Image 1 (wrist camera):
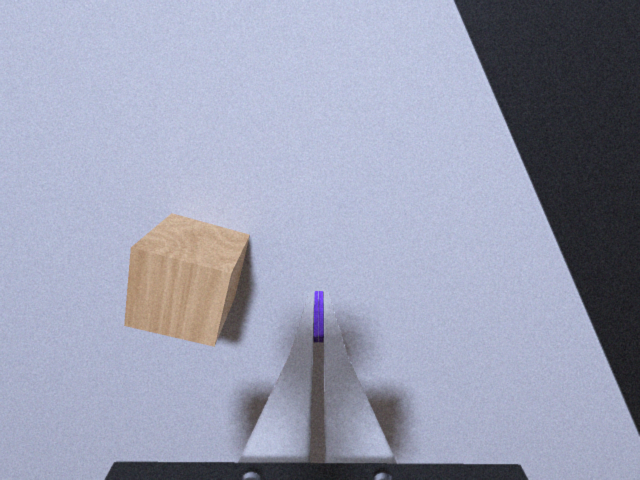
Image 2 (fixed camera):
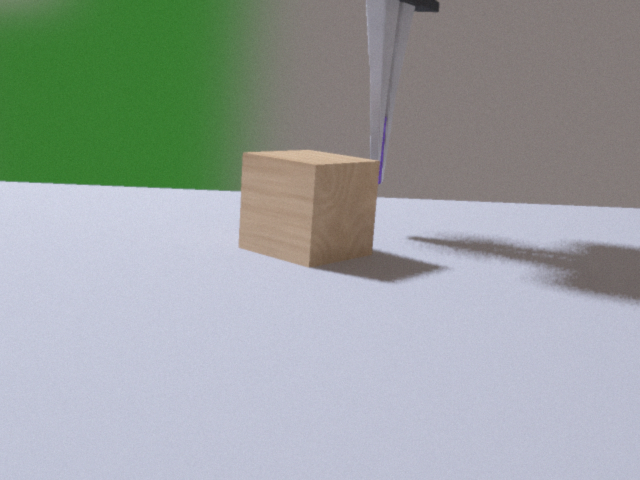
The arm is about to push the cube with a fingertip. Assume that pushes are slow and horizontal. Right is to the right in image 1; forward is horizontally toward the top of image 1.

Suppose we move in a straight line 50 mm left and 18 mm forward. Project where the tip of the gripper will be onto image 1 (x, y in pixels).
(223, 263)

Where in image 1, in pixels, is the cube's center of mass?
(192, 276)

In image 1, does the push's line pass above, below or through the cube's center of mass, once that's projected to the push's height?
Above it

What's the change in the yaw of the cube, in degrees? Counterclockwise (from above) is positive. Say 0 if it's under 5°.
17

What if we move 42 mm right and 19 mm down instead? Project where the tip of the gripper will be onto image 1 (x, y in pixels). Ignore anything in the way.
(389, 276)

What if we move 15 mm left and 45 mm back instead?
(294, 357)
